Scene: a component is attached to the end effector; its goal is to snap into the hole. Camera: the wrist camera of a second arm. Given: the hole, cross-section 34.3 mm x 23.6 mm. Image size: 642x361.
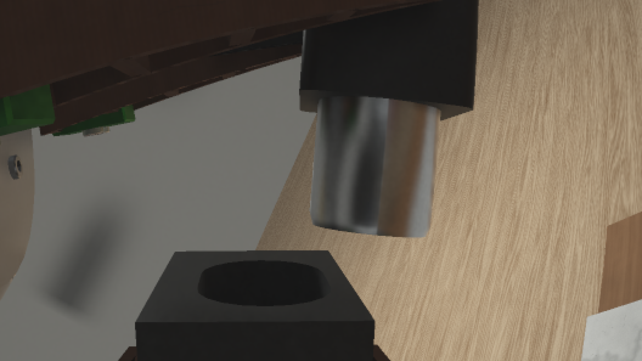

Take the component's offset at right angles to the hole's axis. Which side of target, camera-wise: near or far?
Near.

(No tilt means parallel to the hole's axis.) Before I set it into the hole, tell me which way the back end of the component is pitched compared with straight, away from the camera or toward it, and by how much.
Away from the camera by 4°

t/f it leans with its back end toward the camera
false

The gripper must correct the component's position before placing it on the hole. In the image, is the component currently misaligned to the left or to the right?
To the right

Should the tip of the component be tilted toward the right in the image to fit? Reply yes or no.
yes
